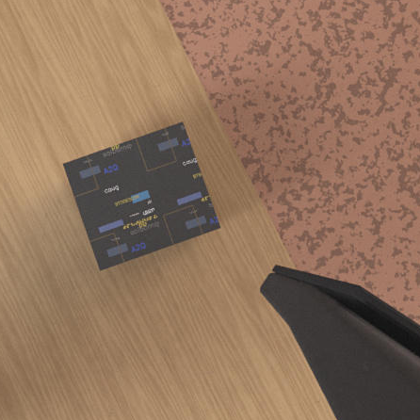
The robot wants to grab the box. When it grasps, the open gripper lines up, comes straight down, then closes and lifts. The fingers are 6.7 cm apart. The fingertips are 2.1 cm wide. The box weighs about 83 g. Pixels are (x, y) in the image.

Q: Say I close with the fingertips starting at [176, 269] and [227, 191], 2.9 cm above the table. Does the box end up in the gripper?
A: No.
